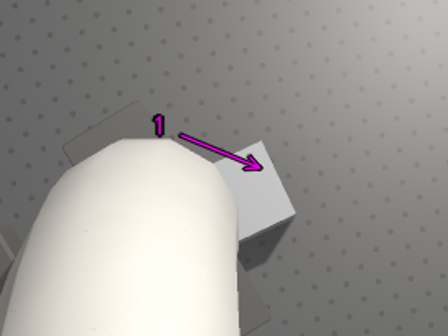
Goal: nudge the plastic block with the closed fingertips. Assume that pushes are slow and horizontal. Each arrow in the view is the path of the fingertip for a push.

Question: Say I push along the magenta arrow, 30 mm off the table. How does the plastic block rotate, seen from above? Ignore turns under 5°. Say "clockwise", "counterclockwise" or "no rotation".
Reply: clockwise
